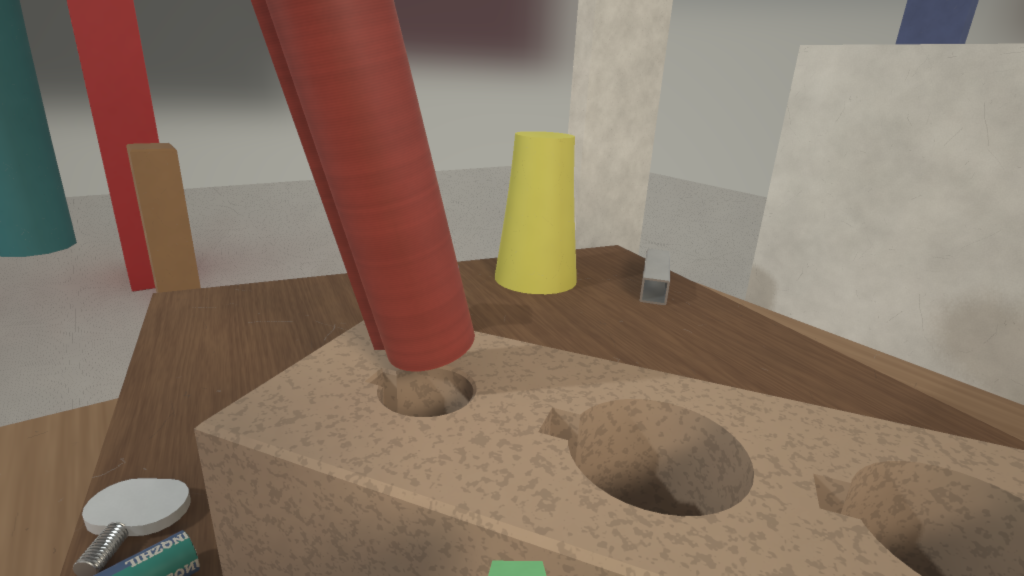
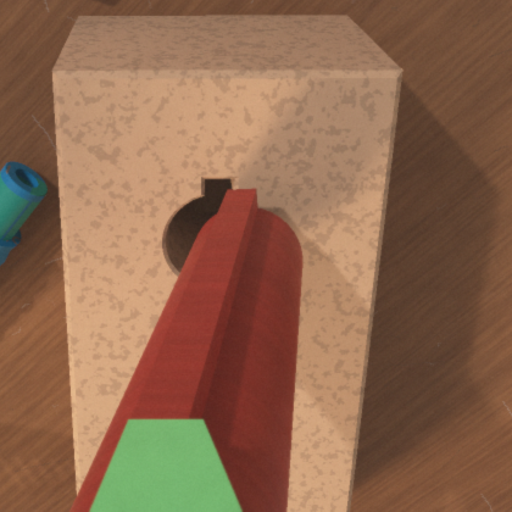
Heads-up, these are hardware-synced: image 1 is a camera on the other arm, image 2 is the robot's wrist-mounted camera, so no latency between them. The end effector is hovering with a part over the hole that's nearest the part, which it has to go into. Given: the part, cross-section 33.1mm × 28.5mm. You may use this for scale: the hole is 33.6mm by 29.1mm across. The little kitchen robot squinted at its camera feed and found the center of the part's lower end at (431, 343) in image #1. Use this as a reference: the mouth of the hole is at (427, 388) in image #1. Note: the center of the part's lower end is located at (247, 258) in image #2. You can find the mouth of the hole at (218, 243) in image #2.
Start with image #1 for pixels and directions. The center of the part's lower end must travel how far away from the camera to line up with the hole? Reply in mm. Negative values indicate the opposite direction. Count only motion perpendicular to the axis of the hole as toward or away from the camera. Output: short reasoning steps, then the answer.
Image #1: leading end at (431, 343), hole at (427, 388)
Image #2: leading end at (247, 258), hole at (218, 243)
Let g be the gap along the axis, d the offset away from image #1's camera, and s the offset to the right in image #1
s ≈ 1.3 mm
In image #1 it looks 14.1 mm out along the axis: 0.85 g + 0.53 d = 14.1
In image #2 it looks 7.0 mm across the axis (right is positive): 0.93 d + 0.37 s = 7.0
Solving: g = 12.2 mm, d = 7.0 mm
=> -7.0
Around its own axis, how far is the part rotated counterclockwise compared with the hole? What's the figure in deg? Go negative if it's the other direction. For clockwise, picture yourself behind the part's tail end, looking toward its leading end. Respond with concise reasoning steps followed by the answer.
Across its leading end, its midline runs from (385, 343) to (479, 343)
Matched to the hole, that would run from (388, 339) to (477, 347)
So it's rolled about 6° counterclockwise
=> +6
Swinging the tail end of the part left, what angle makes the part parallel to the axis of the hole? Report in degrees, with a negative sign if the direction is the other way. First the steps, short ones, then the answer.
Leading end at (431, 343)
50 mm back along its center line: (388, 196)
If it were straight, that would be at (429, 187)
The difference has a component of 41.1 px left
At about 3.6 px/mm, that's 41.1 / 3.6 = 11.4 mm
Its tail end leans asin(11.4 / 50) = 13° that way, so its leading end points right
=> -13
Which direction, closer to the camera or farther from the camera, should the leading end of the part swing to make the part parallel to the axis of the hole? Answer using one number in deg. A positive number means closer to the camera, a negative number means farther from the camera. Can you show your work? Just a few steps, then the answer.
If it were straight, the part would be seen about 63° from end-on
It's seen about 58° from end-on
Its tail end leans 63 - 58 = 5° closer to the camera, so its leading end points farther from the camera
=> +5
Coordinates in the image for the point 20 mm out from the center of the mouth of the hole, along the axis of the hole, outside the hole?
(426, 331)
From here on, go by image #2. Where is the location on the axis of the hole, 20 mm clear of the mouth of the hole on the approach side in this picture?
(223, 282)
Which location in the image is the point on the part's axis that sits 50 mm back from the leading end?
(224, 349)
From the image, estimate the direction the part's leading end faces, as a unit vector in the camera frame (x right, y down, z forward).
[0.20, -0.22, 0.95]
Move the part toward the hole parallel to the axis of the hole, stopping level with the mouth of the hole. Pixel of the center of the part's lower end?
(242, 235)
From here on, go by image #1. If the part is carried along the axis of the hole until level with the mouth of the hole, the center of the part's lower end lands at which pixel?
(431, 376)
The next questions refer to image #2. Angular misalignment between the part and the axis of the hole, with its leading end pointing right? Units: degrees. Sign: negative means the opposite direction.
+10
